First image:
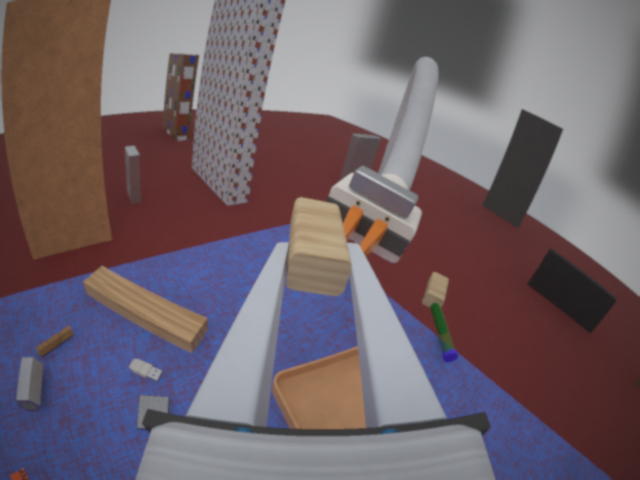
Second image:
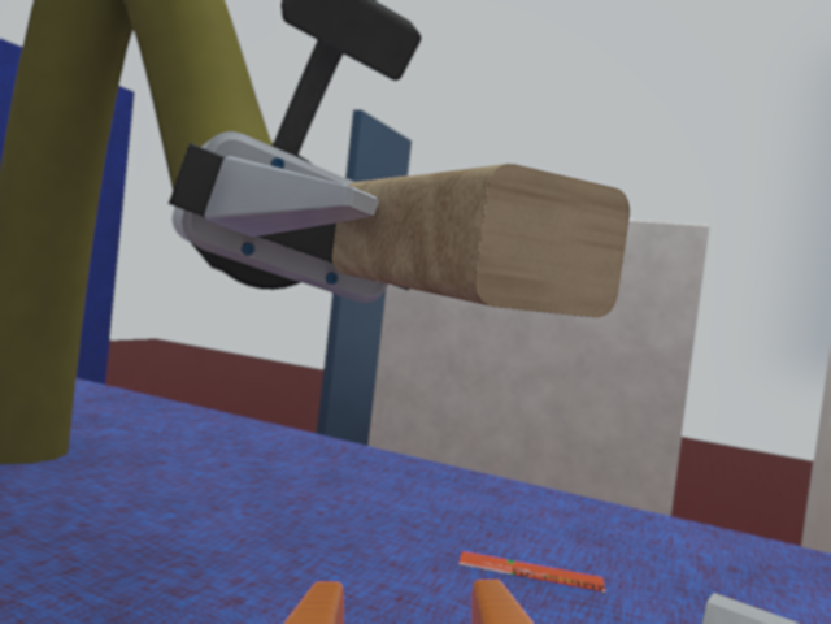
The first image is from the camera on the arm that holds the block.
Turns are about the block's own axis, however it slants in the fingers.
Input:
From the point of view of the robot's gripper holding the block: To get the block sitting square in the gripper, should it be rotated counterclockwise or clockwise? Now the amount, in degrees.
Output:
counterclockwise, 12 deg

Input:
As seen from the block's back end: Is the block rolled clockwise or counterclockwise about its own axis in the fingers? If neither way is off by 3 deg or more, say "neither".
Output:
clockwise
